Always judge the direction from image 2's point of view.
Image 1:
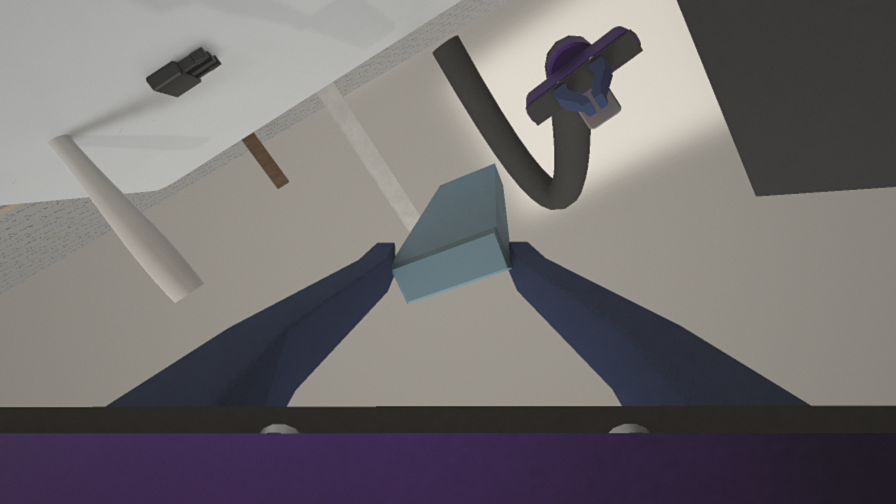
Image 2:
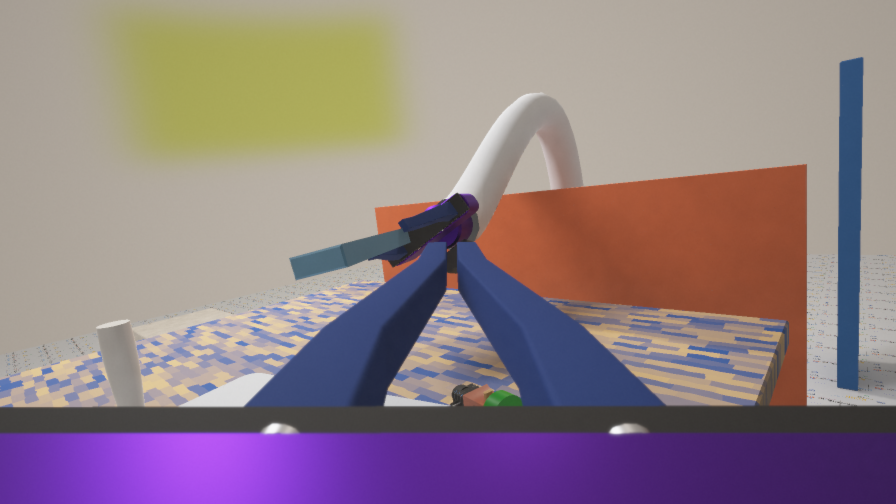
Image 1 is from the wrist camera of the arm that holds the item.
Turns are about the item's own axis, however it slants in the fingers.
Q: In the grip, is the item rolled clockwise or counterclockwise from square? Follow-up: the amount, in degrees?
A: 22.2° clockwise
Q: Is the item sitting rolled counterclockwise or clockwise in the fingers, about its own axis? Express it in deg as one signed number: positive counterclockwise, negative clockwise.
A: -22.2
